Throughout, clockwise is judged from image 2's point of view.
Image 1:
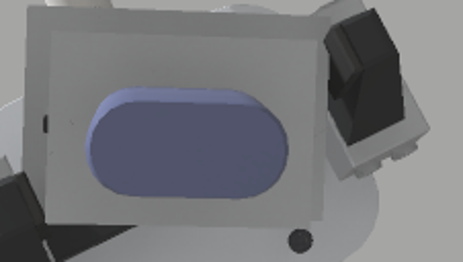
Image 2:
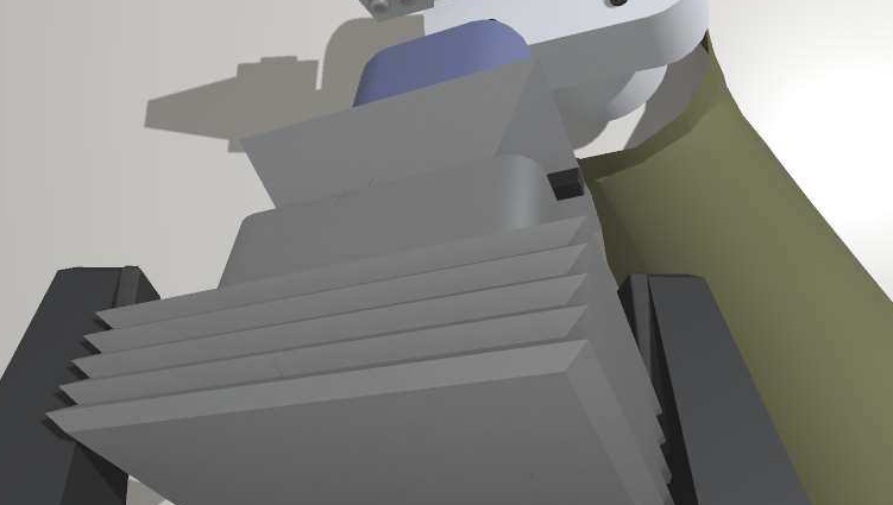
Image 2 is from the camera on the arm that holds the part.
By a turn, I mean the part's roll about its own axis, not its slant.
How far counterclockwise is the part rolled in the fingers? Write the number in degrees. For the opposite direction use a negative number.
26
